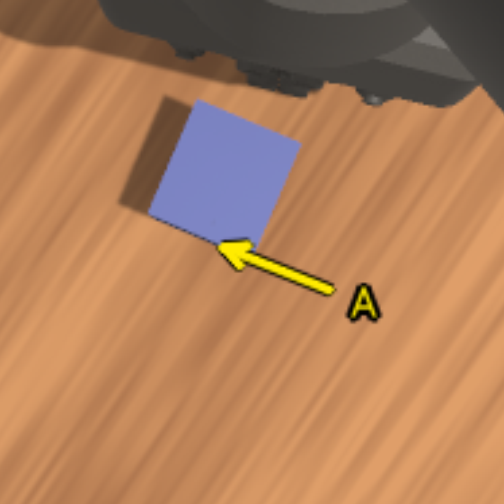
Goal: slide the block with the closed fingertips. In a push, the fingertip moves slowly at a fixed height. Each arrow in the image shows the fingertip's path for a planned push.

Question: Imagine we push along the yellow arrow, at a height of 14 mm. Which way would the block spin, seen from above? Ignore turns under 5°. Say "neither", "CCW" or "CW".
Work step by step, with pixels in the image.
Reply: The push goes from [329, 290] to [223, 247].
In the image, it goes mostly left.
The center of mass is at [224, 182].
The push's line passes below the center of mass.
Pushing left, below the center of mass, turns it clockwise.
Answer: CW
